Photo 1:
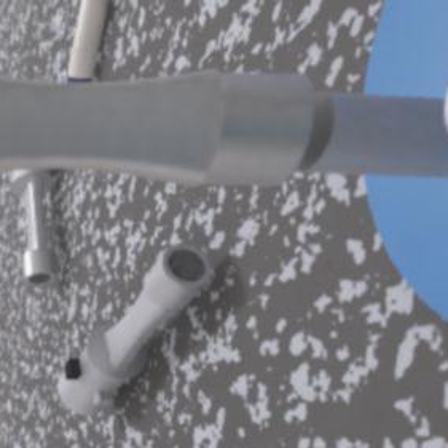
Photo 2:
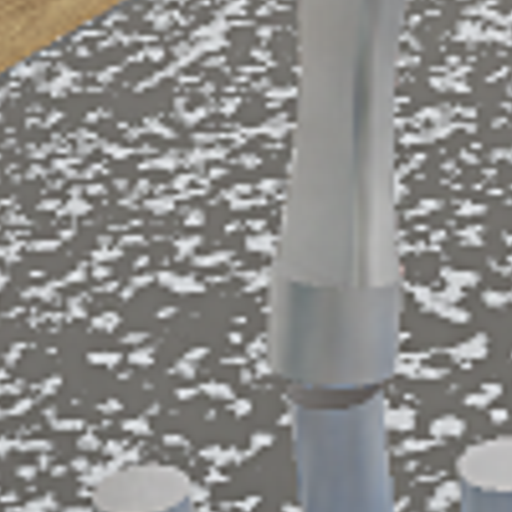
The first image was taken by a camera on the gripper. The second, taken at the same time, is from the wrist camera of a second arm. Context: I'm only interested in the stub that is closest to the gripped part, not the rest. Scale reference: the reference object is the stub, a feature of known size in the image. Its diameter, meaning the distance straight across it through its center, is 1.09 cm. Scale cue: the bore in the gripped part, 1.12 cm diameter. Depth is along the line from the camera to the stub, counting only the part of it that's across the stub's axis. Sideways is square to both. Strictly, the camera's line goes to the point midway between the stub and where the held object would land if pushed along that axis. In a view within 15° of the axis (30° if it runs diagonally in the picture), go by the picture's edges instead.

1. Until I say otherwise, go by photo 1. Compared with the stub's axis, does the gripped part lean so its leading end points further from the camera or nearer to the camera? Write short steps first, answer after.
If it were straight, the gripped part would be seen about 57° from end-on
It's seen about 67° from end-on
Its rear end leans 67 - 57 = 10° further from the camera, so its leading end points nearer to the camera
Final answer: Nearer

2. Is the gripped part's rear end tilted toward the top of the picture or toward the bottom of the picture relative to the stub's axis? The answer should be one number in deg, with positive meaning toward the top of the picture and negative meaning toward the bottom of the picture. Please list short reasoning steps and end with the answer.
Leading end at (288, 131)
30 mm back along its center line: (80, 127)
If it were straight, that would be at (90, 122)
The difference has a component of 5.7 px toward the bottom of the picture
At about 7.6 px/mm, that's 5.7 / 7.6 = 0.8 mm
Its rear end leans asin(0.8 / 30) = 2° that way, so its leading end points toward the top of the picture
Final answer: -2
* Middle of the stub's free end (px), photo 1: (306, 132)
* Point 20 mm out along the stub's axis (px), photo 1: (177, 126)
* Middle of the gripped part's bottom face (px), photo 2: (331, 365)
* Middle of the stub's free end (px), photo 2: (334, 387)
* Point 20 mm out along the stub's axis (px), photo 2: (317, 229)
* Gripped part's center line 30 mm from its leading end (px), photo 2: (345, 107)
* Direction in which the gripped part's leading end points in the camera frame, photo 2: [-0.01, 0.90, 0.43]
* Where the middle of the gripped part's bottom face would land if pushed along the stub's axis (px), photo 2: (334, 387)
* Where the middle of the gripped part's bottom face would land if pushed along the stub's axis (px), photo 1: (307, 132)
